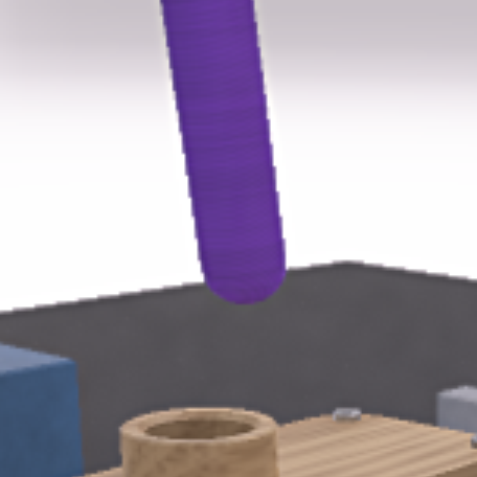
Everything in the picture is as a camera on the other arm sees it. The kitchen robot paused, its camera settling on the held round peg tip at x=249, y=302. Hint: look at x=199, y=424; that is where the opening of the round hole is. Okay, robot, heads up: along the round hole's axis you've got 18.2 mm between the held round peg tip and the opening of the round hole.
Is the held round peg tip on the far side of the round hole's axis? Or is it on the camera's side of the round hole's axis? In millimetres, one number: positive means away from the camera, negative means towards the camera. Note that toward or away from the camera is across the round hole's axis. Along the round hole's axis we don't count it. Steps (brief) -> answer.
Leading end at x=249, y=302, round hole at x=199, y=424
Gap along the axis ≈ 18.2 mm
Pushed straight in, it lands at x=253, y=420
Its miss has a component of 2.7 px away from the camera
Scale that way ≈ 1.52 px/mm
Offset = 2.7 / 1.52 = 1.8 mm
Answer: +1.8
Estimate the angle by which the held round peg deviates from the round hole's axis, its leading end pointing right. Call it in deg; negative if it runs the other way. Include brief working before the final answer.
Leading end at x=249, y=302
30 mm back along its center line: x=221, y=100
If it were straight, that would be at x=241, y=99
The difference has a component of 20.5 px left
At about 7.03 px/mm, that's 20.5 / 7.03 = 2.9 mm
Its top leans asin(2.9 / 30) = 6° that way, so its leading end points right
Answer: +6
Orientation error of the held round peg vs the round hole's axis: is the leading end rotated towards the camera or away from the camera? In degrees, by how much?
Away, 2°
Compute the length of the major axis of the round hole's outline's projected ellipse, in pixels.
111 px
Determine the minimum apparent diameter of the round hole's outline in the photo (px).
25 px
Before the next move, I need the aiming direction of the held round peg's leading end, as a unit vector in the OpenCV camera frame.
[0.06, 0.94, 0.33]
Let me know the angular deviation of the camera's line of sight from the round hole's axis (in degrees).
77°
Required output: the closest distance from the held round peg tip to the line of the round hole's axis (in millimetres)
8.3 mm
